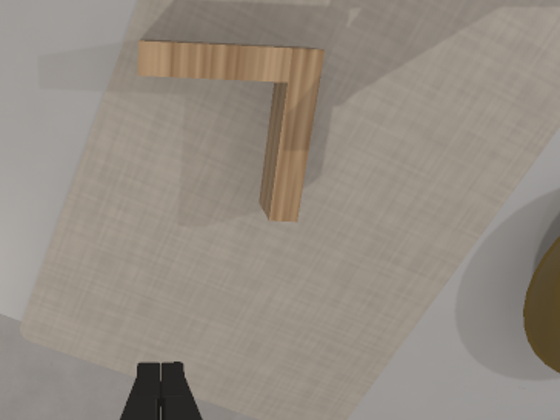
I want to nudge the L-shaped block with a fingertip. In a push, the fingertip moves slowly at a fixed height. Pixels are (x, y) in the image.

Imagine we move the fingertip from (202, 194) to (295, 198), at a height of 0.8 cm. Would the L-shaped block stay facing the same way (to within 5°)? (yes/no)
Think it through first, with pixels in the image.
In the image, it goes mostly right.
The center of mass is at (254, 101).
The push's line passes below the center of mass.
Pushing right, below the center of mass, turns it counterclockwise.
Answer: no
